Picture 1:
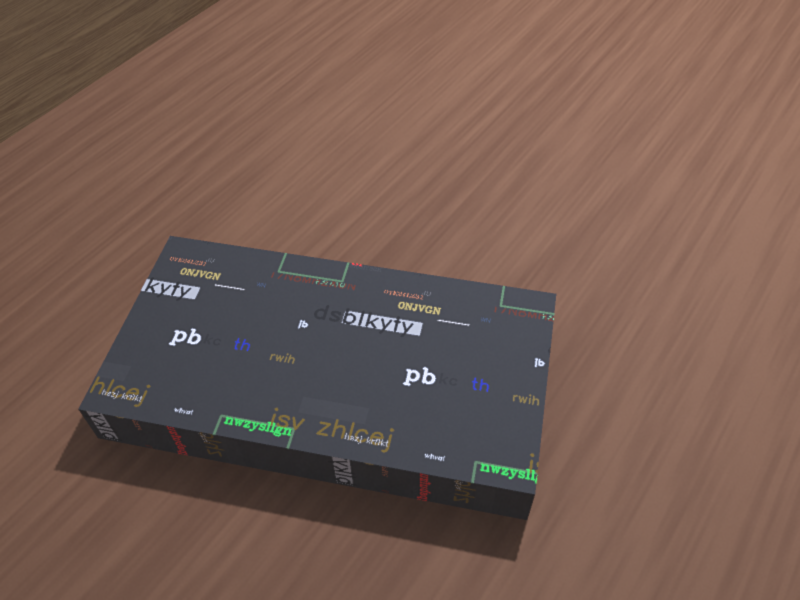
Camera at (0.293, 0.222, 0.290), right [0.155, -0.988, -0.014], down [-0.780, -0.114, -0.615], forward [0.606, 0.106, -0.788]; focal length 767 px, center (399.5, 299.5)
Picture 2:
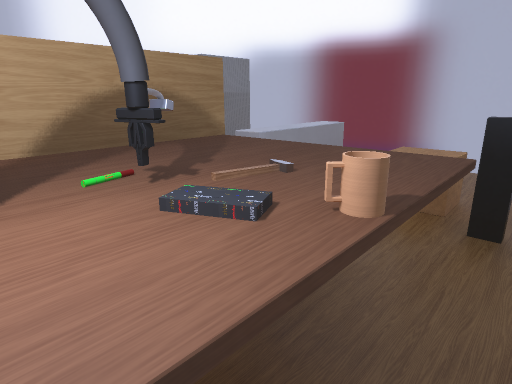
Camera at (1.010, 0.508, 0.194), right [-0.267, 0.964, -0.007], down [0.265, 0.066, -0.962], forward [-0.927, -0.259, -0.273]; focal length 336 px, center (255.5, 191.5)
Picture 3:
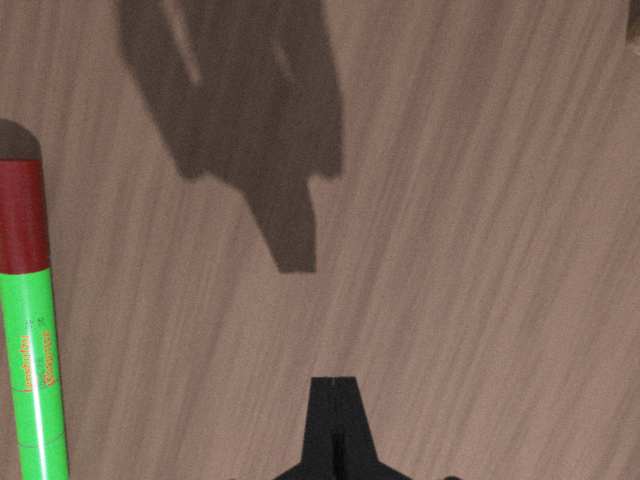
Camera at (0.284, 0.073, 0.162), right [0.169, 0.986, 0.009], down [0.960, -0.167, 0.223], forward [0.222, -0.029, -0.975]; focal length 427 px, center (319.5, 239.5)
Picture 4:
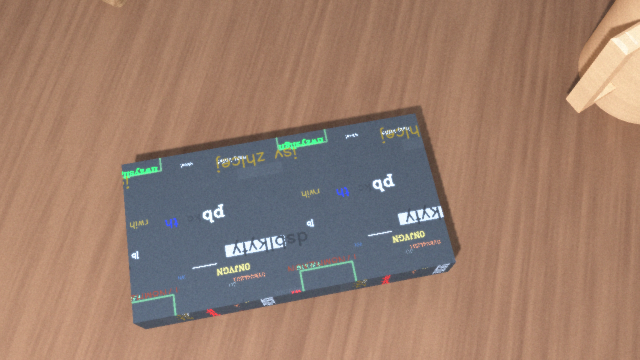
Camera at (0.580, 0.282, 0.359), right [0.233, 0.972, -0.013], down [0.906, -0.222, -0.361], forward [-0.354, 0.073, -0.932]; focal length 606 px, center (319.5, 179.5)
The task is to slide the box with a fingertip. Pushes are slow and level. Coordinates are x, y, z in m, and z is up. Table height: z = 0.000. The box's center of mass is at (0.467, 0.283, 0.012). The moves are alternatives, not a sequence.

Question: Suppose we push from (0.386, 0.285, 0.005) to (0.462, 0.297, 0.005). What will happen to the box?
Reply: It slides, and turns clockwise by about 15° (seen from above).

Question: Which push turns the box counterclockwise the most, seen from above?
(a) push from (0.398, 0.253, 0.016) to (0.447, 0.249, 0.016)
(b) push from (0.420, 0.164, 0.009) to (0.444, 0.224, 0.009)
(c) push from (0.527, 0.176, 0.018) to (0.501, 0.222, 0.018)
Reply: (a)

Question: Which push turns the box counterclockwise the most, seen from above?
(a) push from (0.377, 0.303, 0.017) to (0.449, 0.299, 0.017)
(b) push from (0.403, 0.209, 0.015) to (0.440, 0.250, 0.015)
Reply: (b)

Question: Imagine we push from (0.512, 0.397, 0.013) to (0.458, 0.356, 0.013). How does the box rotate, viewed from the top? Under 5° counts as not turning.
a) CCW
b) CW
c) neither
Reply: a

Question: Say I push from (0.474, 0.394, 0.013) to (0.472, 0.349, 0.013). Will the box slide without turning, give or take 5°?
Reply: Yes
